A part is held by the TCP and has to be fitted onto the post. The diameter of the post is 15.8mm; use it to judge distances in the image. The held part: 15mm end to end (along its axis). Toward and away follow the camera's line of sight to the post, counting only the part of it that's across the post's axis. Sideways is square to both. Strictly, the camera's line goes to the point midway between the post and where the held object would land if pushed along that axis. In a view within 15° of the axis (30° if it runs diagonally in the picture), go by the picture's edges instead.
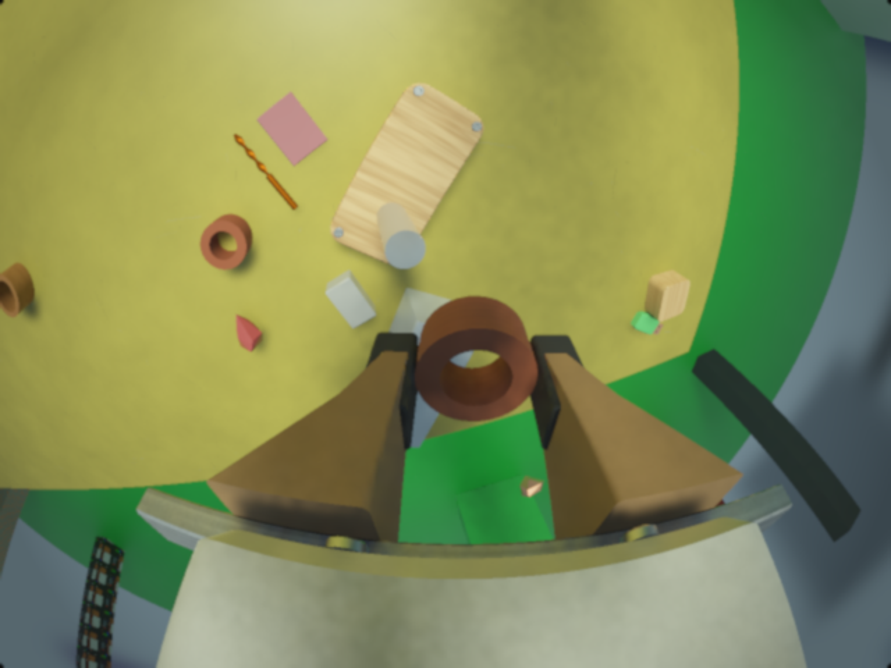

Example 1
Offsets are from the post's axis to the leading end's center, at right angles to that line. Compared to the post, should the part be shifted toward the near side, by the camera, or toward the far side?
Toward the near side, 8 mm.

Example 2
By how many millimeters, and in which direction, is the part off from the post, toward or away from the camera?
8 mm away from the camera

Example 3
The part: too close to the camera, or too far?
Too far

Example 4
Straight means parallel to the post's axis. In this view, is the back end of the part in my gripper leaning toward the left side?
Yes

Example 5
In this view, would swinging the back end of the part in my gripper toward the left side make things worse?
Yes

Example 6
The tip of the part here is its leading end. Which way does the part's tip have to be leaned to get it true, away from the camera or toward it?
Toward

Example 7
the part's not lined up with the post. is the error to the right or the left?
to the right

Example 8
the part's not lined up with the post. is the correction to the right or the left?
to the left
